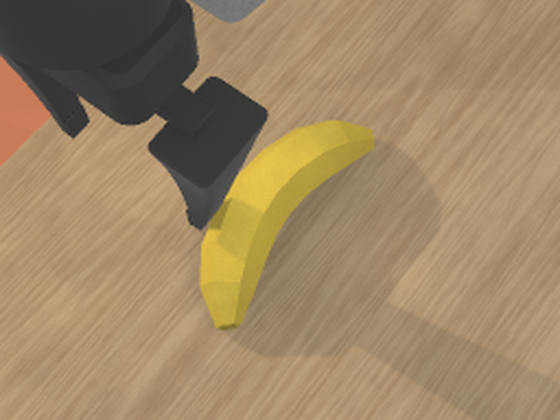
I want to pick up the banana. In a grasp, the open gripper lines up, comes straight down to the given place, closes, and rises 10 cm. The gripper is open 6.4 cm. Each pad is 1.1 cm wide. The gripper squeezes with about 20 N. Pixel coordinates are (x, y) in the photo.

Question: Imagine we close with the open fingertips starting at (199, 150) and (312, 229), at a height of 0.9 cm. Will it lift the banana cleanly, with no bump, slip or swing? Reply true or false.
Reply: true
